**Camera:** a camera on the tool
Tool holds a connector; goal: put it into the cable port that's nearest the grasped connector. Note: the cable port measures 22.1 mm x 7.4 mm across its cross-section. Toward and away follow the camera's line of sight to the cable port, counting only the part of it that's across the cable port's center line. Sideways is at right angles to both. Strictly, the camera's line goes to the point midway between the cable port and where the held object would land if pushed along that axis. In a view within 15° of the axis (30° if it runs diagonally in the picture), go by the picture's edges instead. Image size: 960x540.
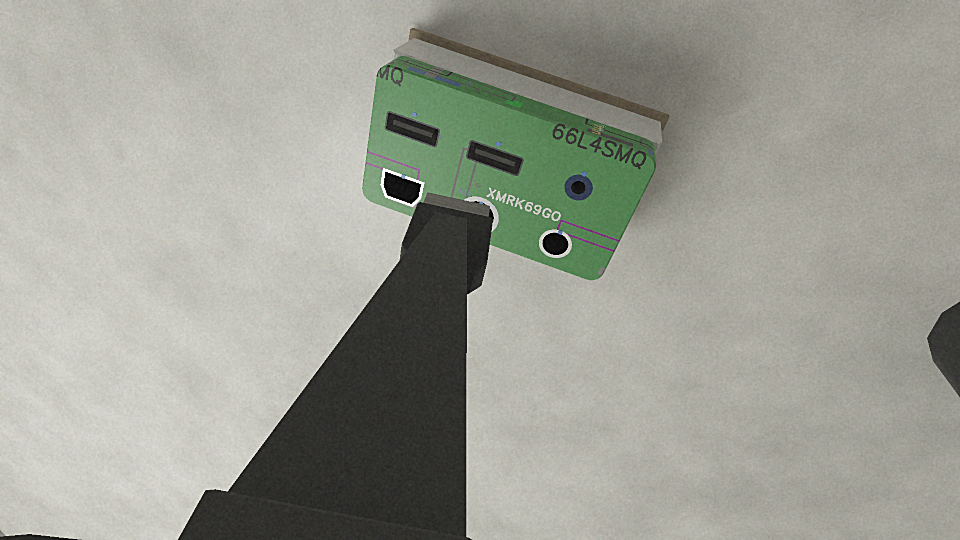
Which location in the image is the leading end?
(457, 207)
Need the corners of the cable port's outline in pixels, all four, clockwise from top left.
(471, 141), (522, 159), (517, 175), (467, 157)
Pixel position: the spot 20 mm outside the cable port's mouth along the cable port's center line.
(482, 178)
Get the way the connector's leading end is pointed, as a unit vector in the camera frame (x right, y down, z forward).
[0.09, -0.57, 0.82]
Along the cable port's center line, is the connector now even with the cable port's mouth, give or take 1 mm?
No
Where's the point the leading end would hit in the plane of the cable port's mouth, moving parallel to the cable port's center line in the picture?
(490, 154)
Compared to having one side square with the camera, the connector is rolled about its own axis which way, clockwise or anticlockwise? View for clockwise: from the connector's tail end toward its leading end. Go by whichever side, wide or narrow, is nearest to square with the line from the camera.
Anticlockwise
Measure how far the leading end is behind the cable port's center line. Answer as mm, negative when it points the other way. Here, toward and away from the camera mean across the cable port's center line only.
0
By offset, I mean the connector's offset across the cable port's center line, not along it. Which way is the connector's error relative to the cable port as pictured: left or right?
Left
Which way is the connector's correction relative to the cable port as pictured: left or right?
Right
